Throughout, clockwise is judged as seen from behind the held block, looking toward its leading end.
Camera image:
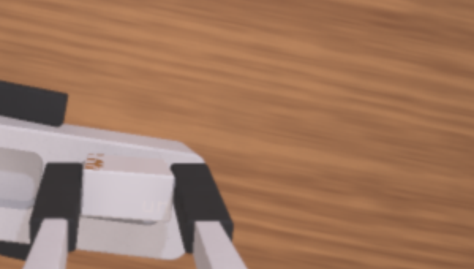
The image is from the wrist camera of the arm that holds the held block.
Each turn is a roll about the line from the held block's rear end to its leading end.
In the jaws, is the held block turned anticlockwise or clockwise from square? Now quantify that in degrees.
4 degrees clockwise
